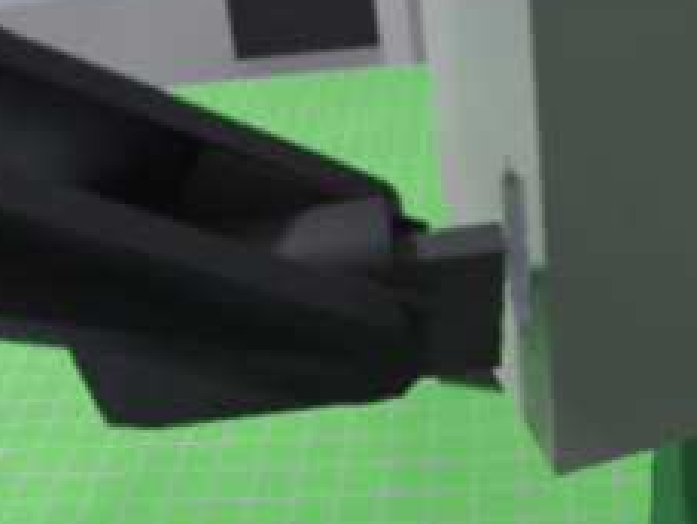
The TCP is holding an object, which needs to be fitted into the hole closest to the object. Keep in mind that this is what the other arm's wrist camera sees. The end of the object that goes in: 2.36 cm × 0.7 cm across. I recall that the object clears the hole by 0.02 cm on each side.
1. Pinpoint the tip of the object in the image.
[499, 290]

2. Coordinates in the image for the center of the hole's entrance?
[517, 256]

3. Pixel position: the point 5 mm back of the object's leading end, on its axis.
[459, 295]

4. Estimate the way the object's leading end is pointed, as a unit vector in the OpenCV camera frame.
[0.99, -0.13, 0.10]

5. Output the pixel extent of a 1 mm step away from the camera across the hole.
2.0

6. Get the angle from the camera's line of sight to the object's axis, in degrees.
82 degrees

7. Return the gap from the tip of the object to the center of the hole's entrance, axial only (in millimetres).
3.9 mm

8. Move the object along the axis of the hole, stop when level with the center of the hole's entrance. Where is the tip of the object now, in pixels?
[529, 282]

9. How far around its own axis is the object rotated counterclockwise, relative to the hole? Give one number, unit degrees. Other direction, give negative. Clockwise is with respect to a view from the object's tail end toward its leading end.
-21

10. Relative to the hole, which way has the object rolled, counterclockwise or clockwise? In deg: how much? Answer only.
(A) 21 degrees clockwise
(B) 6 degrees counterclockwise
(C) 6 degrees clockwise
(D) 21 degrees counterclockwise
A

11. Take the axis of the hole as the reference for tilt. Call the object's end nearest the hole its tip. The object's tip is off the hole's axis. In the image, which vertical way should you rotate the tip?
Up

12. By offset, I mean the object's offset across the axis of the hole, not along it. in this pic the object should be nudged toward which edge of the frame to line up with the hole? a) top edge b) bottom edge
a

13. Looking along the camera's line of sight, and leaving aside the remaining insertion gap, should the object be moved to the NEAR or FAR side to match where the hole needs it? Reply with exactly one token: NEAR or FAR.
FAR

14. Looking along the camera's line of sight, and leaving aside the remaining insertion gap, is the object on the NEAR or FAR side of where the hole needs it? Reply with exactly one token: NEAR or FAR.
NEAR

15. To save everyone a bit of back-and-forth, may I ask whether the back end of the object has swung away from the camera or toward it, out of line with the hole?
Away
